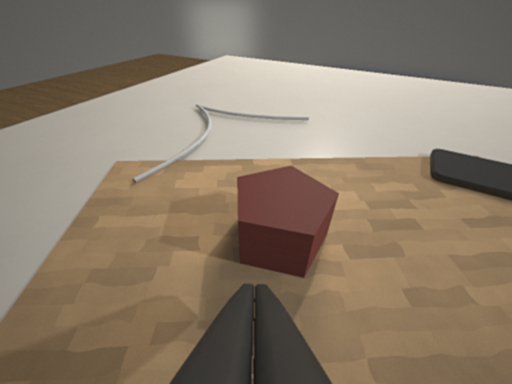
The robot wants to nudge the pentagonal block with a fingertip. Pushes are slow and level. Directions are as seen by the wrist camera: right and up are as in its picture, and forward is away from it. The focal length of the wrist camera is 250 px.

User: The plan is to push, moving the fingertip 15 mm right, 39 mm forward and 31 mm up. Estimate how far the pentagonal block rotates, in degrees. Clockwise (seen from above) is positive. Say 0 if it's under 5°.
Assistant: 0
